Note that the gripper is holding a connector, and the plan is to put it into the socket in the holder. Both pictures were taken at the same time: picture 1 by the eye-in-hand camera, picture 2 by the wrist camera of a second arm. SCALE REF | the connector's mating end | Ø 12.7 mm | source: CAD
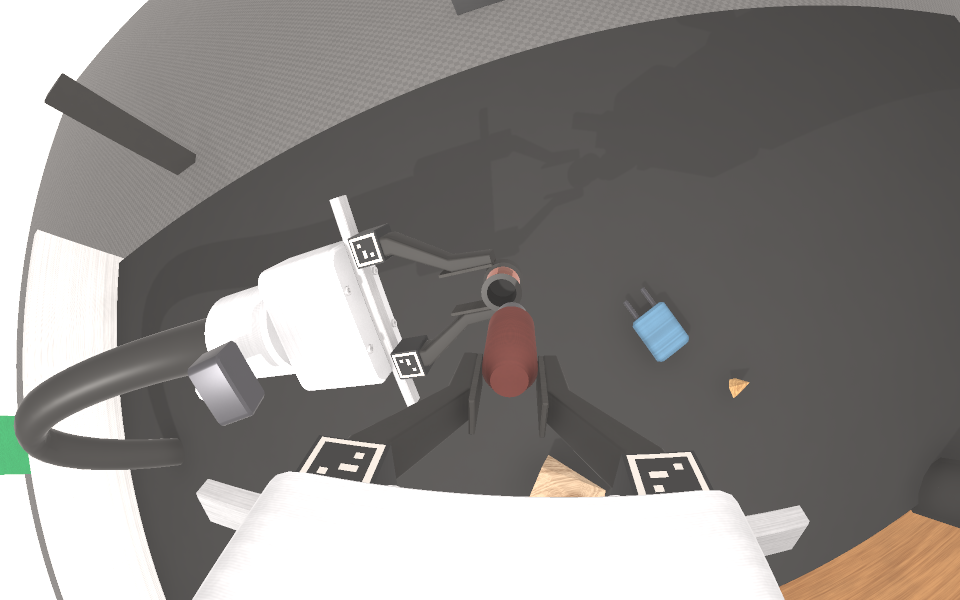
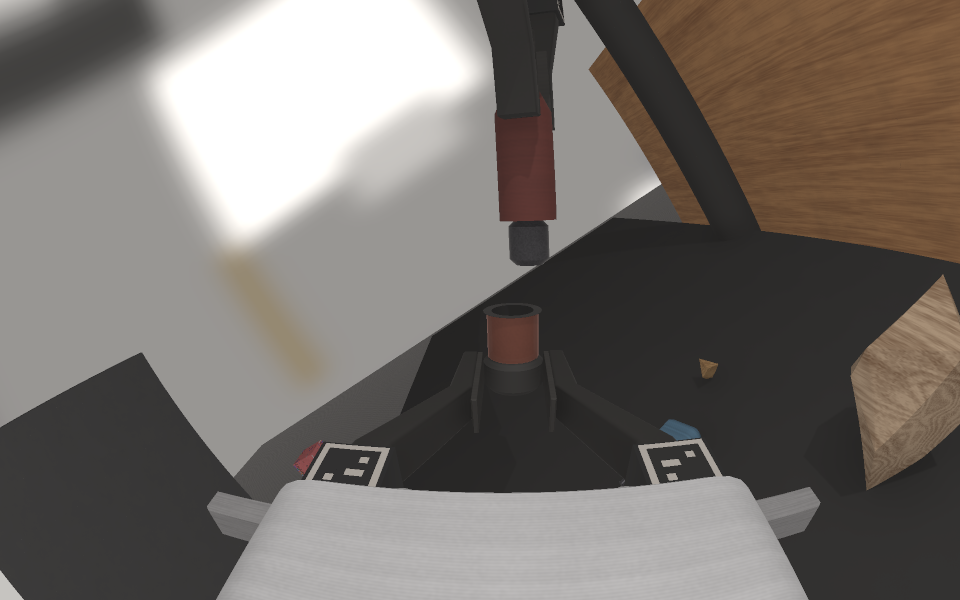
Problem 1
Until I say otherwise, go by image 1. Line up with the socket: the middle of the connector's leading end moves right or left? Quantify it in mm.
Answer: Left, 5 mm
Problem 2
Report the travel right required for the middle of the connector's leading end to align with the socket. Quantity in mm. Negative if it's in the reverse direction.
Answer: -5
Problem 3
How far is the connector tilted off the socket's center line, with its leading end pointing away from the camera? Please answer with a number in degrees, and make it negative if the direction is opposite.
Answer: +1
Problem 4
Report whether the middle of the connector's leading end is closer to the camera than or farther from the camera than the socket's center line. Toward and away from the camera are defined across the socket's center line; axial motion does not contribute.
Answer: Farther
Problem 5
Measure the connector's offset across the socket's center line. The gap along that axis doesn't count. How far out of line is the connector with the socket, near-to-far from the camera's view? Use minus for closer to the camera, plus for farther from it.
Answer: +4 mm
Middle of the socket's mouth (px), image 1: (501,293)
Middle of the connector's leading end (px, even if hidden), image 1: (511,314)
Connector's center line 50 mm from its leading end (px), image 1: (509,373)
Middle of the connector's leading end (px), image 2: (529,264)
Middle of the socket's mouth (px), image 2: (512,310)
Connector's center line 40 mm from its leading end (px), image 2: (524,138)
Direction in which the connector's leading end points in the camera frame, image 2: [0.05, 0.97, 0.22]
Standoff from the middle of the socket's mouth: 14 mm
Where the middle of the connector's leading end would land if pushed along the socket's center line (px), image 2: (530,306)
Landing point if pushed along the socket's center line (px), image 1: (512,303)
